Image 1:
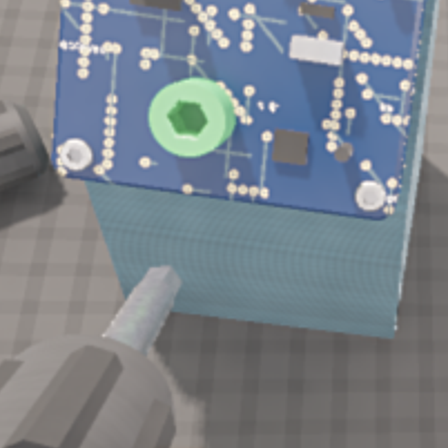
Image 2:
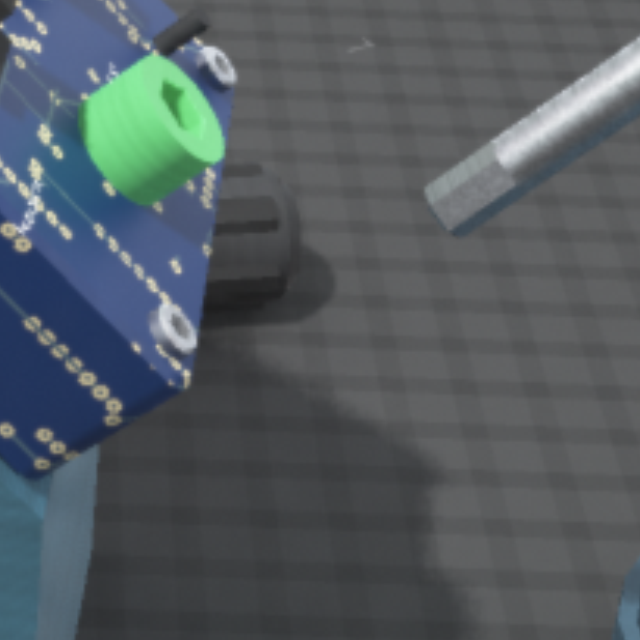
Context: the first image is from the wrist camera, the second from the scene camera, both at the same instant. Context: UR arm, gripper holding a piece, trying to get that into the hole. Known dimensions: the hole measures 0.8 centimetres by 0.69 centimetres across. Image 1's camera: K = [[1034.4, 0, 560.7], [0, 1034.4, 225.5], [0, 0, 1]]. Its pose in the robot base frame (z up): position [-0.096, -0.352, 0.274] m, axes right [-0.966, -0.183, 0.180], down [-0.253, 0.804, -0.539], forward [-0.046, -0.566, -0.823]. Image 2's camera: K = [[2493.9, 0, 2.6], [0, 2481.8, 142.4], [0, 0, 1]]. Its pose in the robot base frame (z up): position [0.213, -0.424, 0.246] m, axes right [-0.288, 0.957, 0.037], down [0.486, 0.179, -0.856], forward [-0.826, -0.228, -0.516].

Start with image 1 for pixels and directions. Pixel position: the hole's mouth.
[187, 119]
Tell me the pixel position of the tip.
[162, 282]
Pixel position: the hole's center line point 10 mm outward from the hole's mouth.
[173, 125]
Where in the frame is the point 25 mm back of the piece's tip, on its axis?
[137, 324]
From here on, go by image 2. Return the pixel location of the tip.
[439, 215]
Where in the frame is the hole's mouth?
[183, 108]
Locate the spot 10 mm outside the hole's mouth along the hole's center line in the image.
[251, 61]
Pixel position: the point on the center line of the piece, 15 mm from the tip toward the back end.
[546, 141]
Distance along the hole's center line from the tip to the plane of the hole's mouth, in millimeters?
13.8 mm
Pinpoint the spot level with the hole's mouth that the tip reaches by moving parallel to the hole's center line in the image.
[344, 274]
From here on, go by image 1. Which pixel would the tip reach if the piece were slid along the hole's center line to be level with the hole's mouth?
[181, 263]
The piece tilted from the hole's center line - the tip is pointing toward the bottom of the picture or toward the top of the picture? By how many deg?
1 deg up
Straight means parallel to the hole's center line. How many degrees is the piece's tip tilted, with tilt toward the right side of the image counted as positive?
-6°
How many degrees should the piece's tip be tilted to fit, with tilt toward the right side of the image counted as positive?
6°
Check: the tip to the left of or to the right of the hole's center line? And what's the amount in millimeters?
3.4 mm left
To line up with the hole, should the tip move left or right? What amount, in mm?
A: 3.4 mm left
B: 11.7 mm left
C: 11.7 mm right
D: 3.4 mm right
D
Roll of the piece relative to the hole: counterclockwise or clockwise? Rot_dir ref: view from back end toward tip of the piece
counterclockwise
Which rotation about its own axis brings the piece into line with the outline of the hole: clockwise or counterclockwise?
clockwise
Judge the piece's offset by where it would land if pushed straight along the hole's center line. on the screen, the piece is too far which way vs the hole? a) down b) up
a
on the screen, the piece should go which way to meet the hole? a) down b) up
b
